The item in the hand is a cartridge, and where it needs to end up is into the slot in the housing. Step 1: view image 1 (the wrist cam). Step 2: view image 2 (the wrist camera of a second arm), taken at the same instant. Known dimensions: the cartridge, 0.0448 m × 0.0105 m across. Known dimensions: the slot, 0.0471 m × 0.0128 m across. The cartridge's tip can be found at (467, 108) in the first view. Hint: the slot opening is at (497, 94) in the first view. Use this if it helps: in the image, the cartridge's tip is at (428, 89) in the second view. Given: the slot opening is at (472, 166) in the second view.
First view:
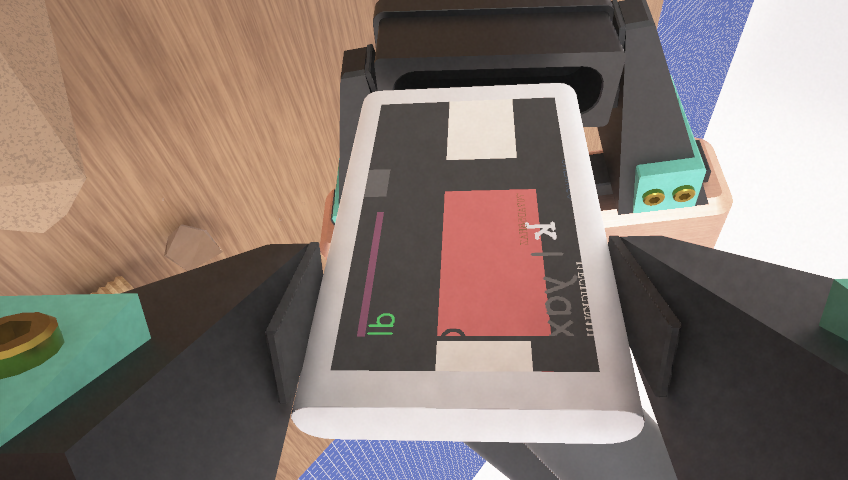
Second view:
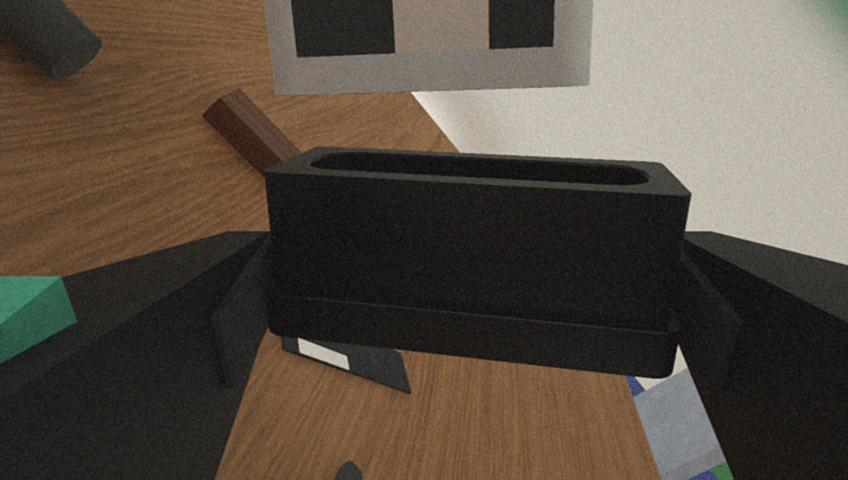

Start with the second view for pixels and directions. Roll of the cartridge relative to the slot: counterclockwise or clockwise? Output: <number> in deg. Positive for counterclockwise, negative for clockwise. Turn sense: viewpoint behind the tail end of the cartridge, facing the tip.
+3
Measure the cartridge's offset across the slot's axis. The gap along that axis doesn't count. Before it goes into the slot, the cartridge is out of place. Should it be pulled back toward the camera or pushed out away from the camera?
Pulled back
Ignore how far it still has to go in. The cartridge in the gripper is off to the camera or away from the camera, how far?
Away from the camera, 5.0 mm.
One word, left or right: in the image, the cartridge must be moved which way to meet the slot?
right
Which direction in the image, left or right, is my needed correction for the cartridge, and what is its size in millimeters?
Right, 6.5 mm
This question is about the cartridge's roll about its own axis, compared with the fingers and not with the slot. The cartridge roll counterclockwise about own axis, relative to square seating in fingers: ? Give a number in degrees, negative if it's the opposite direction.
+3
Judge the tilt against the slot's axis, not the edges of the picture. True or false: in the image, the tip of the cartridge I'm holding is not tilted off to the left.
True
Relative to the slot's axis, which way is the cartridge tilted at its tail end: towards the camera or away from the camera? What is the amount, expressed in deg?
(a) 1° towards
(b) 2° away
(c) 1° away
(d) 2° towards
b
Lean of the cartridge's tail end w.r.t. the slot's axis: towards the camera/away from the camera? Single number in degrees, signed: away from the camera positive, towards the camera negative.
+2
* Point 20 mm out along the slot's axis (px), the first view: (504, 152)
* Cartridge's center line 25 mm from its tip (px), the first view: (466, 190)
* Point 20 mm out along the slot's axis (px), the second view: (477, 13)
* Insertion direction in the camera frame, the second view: [-0.01, 0.94, 0.34]
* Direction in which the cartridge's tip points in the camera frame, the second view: [0.04, 0.95, 0.31]
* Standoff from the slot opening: 10.0 mm
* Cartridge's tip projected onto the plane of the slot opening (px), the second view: (427, 158)
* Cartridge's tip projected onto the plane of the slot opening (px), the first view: (465, 80)
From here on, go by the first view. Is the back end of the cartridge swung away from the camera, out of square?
No
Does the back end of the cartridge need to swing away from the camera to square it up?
Yes
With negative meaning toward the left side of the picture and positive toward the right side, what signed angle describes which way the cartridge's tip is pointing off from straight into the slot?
+3°
